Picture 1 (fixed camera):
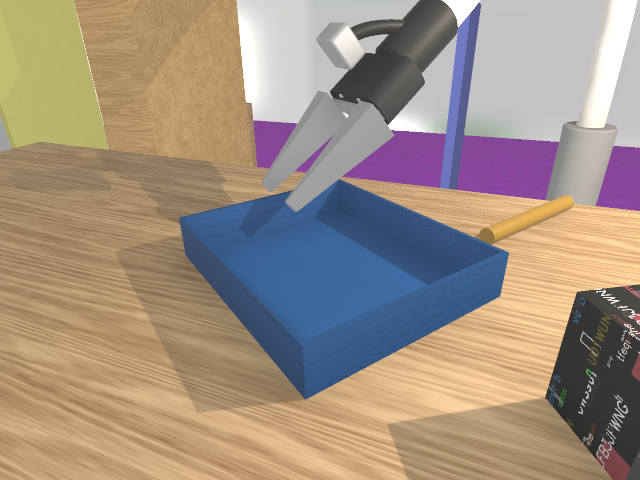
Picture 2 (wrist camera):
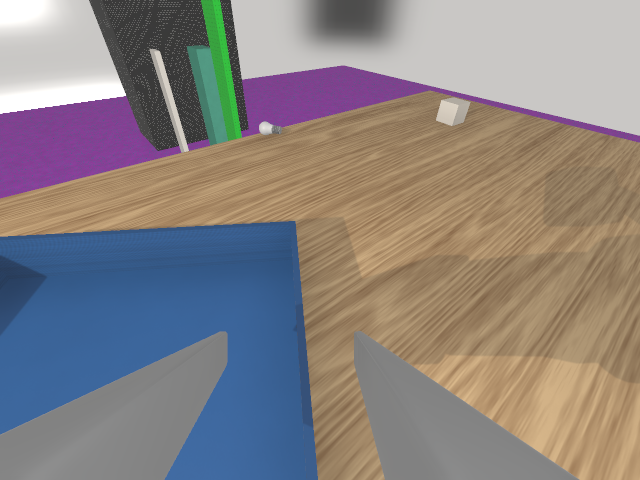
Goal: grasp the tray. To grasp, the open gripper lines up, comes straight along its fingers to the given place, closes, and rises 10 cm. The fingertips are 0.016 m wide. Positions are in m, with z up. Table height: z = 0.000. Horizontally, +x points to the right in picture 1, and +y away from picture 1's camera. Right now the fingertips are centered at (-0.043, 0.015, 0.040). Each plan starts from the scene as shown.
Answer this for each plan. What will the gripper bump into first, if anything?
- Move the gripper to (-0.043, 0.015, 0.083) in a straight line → Nothing
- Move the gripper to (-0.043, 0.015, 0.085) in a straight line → Nothing
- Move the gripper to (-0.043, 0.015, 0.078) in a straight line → Nothing
